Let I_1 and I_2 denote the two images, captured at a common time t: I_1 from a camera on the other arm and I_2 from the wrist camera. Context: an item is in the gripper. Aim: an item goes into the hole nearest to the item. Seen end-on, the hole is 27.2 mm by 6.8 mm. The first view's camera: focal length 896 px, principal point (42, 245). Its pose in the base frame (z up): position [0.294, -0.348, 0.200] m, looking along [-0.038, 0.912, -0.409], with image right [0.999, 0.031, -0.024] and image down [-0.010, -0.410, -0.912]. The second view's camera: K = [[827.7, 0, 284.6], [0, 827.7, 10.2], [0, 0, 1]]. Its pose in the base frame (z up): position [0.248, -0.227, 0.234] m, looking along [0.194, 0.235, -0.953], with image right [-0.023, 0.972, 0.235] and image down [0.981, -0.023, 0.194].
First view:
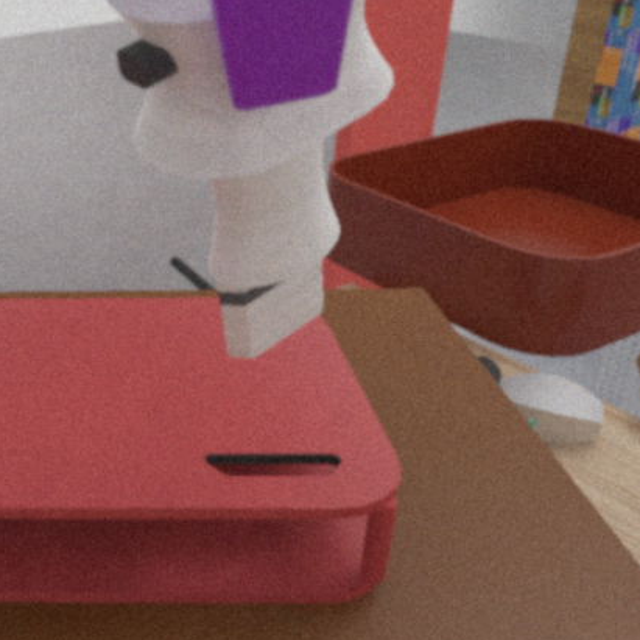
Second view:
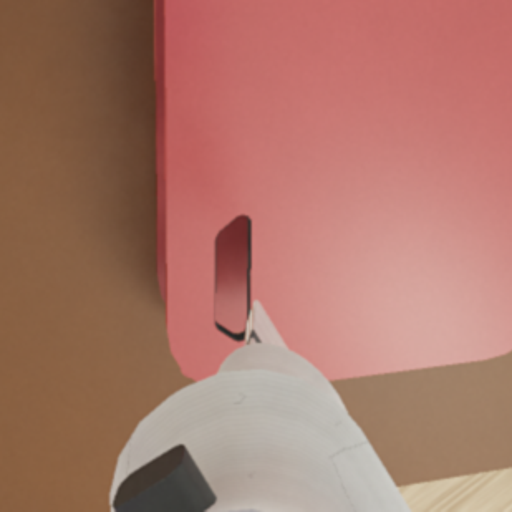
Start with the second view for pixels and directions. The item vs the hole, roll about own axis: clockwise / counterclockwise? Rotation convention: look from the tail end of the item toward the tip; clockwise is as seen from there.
counterclockwise
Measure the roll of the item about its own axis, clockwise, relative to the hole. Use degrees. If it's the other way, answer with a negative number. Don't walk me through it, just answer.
-32
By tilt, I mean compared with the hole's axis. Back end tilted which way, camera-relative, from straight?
Toward the camera.
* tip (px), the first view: (281, 330)
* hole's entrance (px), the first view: (274, 464)
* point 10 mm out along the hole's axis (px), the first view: (278, 423)
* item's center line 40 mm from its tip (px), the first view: (266, 159)
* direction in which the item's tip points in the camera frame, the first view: [0.22, 0.77, 0.60]
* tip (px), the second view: (284, 363)
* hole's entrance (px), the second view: (233, 280)
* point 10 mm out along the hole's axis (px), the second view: (242, 306)
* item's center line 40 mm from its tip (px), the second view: (284, 506)
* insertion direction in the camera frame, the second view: [-0.23, -0.19, 0.95]
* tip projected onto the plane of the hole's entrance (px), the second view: (251, 277)
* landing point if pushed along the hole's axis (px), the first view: (269, 453)
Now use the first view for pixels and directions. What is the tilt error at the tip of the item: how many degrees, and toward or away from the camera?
16° away from the camera
